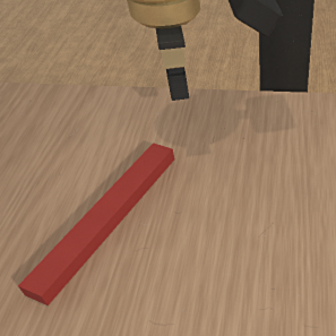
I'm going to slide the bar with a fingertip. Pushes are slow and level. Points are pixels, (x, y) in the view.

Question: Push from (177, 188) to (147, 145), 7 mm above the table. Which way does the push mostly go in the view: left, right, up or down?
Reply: up

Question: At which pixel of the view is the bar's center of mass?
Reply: (107, 213)

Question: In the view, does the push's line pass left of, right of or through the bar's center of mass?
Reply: Right of it

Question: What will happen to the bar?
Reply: It slides, and turns counterclockwise by about 20° (seen from above).
